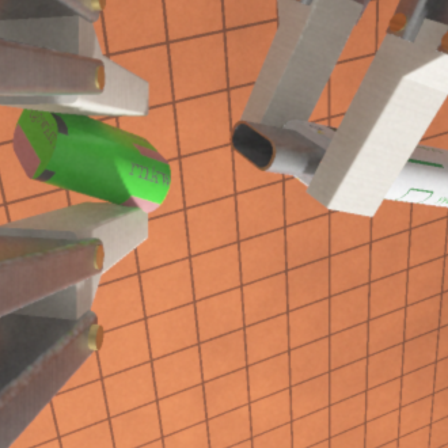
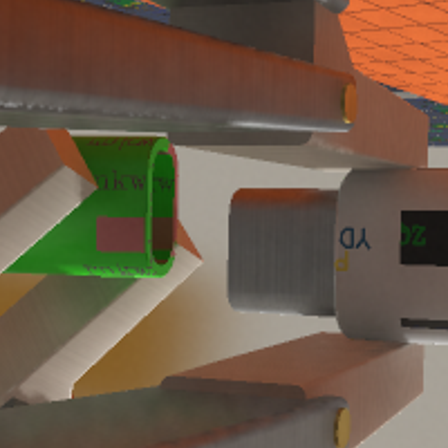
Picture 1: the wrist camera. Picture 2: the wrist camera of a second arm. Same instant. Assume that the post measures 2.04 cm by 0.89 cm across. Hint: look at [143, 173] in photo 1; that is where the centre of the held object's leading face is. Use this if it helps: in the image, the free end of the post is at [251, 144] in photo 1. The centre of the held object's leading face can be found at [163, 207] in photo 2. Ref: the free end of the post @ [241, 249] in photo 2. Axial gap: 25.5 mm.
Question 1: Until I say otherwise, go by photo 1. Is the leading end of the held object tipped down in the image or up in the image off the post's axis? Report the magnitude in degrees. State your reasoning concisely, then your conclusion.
Leading end at [143, 173]
30 mm back along its center line: [48, 141]
If it were straight, that would be at [40, 161]
The difference has a component of 20.7 px up in the image
At about 4.04 px/mm, that's 20.7 / 4.04 = 5.1 mm
Its rear end leans asin(5.1 / 30) = 10° that way, so its leading end points down in the image
=> Down, 10°
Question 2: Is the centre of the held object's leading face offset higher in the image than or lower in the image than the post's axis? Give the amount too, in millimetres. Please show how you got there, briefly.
Leading end at [143, 173], post at [251, 144]
Gap along the axis ≈ 25.5 mm
Pushed straight on, it lands at [217, 182]
Its miss has a component of 42.3 px down in the image
Scale that way ≈ 3.52 px/mm
Offset = 42.3 / 3.52 = 12.0 mm
=> Lower, 12.0 mm
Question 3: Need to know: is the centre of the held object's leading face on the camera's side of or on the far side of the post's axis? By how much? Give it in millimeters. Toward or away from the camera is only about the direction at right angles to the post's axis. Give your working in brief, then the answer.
Photo 1: leading end at [143, 173], post at [251, 144]
Photo 2: leading end at [163, 207], post at [241, 249]
Let g be the gap along the axis, d the offset away from photo 1's camera, and s the offset downward in photo 1
s ≈ 12.0 mm
In photo 1 it looks 27.1 mm out along the axis: 0.76 g + 0.65 d - 0.03 s = 27.1
In photo 2 it looks -7.6 mm across the axis (down is positive): -0.94 d + 0.34 s = -7.6
Solving: g = 25.5 mm, d = 12.4 mm
=> Far side, 12.4 mm
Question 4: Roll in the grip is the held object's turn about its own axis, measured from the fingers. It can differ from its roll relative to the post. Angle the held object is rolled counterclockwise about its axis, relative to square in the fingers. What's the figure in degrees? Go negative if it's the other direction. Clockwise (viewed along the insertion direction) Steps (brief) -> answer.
Across its leading end, its midline runs from [130, 197] to [157, 149]
Square in the fingers, that would run from [136, 201] to [150, 146]
So it's rolled about 27° clockwise
=> -27
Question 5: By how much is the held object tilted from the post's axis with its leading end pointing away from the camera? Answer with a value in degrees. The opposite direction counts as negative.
4
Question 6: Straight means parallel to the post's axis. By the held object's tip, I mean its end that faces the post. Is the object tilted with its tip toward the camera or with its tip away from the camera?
It's tilted 4° with its tip away from the camera.
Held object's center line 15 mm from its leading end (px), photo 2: [89, 205]
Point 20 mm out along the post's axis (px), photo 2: [138, 246]
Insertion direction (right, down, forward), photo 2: [0.94, 0.01, -0.35]
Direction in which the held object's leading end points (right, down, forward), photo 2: [0.98, 0.02, -0.17]
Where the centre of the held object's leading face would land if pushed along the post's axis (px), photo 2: [284, 208]
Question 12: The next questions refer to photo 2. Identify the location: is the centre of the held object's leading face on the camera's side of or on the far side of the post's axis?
Far side
